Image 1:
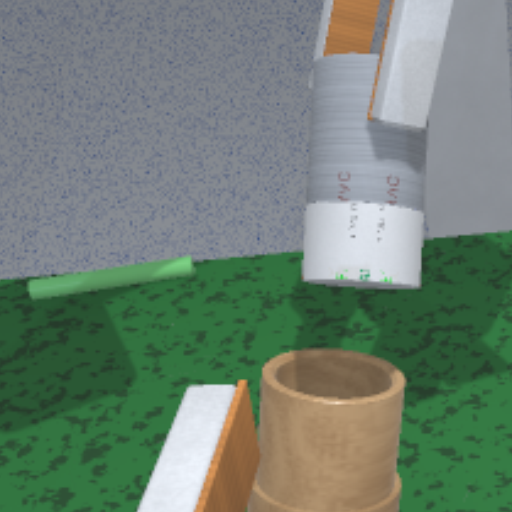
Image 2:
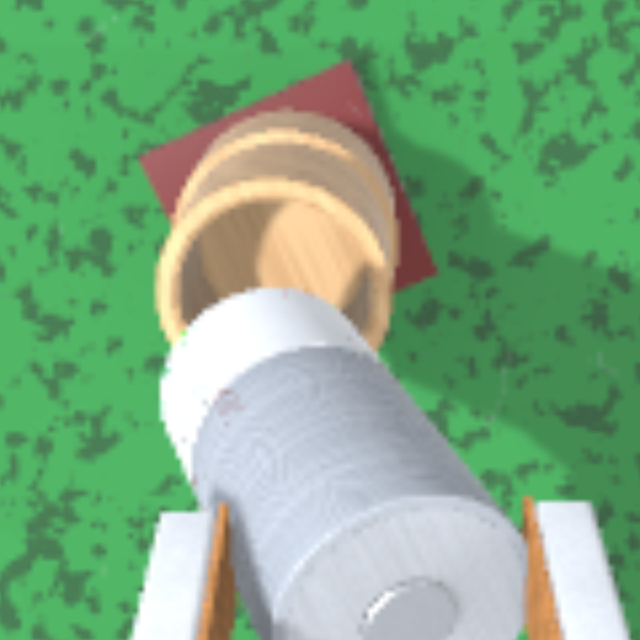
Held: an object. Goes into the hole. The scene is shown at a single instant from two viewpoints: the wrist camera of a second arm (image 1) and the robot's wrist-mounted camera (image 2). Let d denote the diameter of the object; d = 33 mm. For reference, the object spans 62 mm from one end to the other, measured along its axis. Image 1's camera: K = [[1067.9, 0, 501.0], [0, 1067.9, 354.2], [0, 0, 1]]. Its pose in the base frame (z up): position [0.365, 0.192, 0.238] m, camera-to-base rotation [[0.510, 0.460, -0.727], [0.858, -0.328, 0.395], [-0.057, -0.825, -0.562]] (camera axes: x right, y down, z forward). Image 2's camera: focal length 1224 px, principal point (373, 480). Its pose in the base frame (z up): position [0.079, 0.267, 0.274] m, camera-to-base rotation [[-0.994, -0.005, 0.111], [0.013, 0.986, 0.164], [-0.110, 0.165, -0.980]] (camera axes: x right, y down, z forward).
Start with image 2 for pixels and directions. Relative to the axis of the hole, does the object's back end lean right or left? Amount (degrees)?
Right, 20.3°

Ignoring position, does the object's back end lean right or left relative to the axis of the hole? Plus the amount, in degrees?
Right, 20.3°

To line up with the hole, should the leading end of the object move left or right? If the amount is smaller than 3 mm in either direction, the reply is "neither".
neither

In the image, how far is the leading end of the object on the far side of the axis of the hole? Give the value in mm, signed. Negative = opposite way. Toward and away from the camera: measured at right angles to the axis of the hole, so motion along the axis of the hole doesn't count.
5.8

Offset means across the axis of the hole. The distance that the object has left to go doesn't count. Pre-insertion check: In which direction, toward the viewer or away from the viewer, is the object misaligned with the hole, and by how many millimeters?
Away from the viewer, 5.8 mm
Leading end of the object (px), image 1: (361, 284)
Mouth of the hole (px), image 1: (334, 373)
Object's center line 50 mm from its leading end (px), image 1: (370, 107)
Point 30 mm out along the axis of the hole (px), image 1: (342, 274)
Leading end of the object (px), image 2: (265, 386)
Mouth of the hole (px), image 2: (274, 297)
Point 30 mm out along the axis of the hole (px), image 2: (261, 357)
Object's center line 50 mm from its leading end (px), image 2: (374, 565)
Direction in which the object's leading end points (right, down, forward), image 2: [-0.34, -0.50, 0.79]
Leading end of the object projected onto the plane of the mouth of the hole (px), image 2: (275, 331)
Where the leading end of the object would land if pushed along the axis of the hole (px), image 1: (353, 372)

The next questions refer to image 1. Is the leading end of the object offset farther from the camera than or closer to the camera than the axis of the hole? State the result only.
Farther

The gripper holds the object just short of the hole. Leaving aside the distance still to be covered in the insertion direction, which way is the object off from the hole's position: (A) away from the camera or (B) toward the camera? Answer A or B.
A
